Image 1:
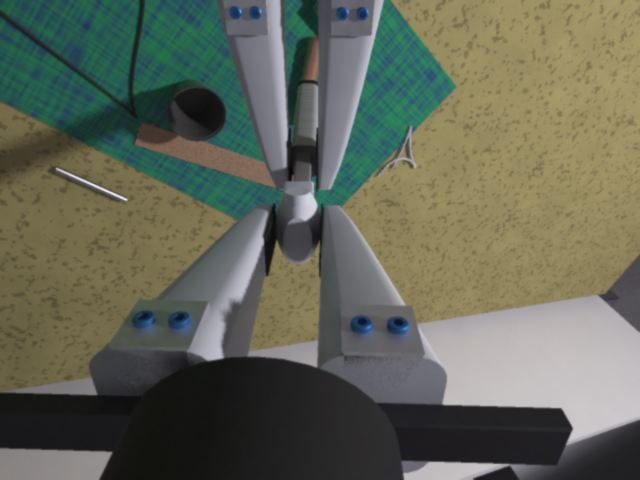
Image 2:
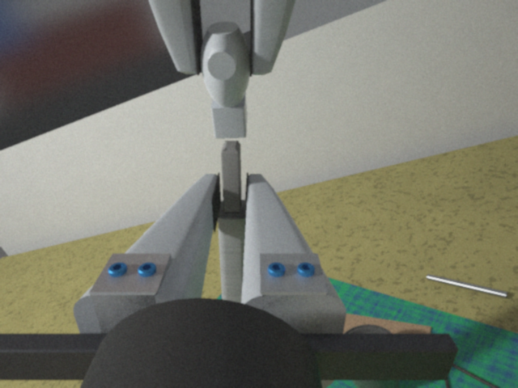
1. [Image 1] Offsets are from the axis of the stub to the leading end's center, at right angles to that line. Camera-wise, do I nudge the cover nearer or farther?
farther
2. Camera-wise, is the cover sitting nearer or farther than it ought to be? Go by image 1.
nearer
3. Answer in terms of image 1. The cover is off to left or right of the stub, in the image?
Left
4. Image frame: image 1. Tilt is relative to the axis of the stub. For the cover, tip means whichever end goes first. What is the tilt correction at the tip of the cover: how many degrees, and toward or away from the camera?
14° toward the camera
